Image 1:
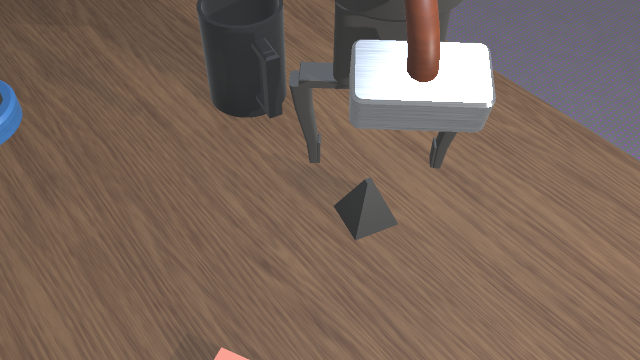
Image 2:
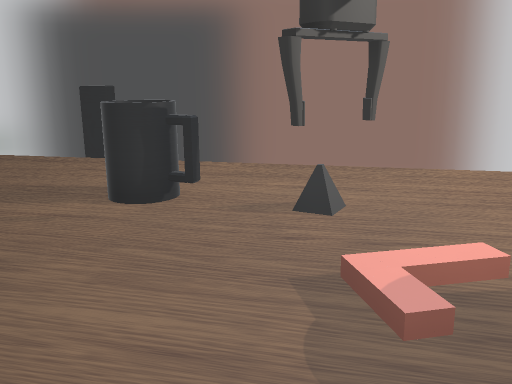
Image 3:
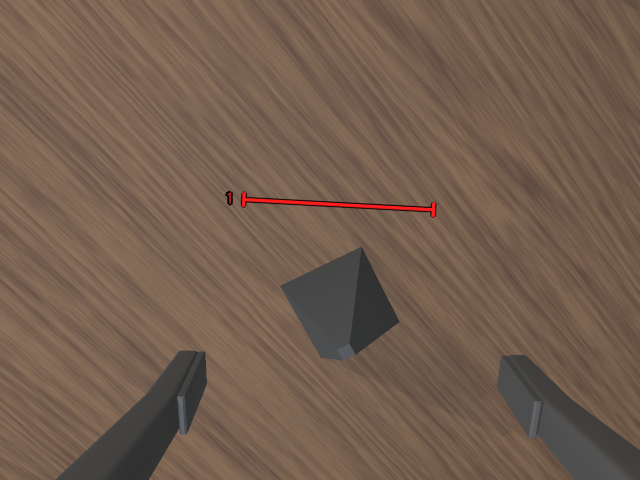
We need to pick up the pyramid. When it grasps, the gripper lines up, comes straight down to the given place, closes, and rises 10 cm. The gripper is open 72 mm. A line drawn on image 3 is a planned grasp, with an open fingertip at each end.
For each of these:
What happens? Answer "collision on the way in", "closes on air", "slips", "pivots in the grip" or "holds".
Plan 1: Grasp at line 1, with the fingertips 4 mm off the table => closes on air
